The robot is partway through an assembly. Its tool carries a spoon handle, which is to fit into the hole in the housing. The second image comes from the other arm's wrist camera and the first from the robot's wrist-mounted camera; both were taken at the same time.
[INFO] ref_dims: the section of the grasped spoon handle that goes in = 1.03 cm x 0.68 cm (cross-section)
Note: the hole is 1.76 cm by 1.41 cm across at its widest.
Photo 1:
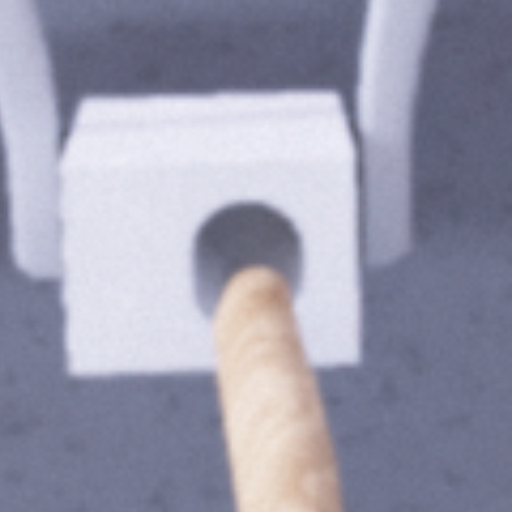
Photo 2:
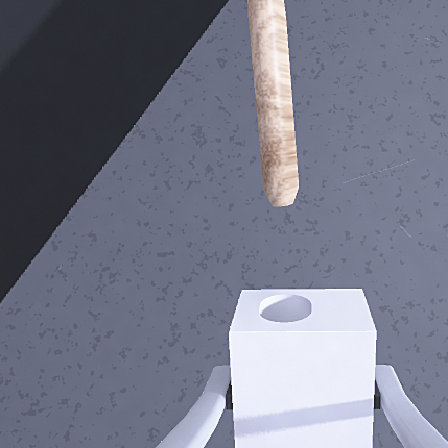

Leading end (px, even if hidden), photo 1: [248, 299]
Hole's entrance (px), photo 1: [248, 269]
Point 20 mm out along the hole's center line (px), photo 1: [250, 321]
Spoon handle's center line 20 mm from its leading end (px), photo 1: [265, 377]
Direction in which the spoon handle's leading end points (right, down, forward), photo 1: [-0.11, -0.25, 0.96]
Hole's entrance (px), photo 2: [285, 307]
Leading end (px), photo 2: [282, 204]
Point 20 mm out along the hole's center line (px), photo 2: [284, 236]
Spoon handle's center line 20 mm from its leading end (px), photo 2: [275, 119]
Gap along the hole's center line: 30 mm
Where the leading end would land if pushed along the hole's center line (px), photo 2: [285, 316]
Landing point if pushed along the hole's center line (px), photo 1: [245, 225]

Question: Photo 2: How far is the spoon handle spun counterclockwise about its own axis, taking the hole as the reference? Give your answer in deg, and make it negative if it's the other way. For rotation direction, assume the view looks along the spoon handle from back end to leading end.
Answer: -24

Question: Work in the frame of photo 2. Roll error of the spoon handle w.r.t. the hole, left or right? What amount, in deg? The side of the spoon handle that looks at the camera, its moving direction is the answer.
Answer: 24° left

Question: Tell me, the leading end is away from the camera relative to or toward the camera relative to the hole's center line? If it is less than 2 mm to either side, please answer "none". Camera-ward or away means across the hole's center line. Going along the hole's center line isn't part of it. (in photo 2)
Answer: Toward

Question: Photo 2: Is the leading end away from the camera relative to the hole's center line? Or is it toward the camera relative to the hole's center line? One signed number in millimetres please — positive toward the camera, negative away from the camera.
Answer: 6

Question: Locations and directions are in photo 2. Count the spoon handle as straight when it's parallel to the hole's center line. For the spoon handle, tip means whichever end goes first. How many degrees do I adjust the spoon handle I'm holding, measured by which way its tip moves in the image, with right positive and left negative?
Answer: -3°

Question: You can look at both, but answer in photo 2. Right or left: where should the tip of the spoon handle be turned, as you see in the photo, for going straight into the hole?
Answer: left

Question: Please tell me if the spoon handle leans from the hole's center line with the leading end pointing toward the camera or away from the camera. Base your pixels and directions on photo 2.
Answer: Toward

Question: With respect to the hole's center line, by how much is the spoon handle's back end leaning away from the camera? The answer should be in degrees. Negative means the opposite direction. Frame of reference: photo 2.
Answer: 5
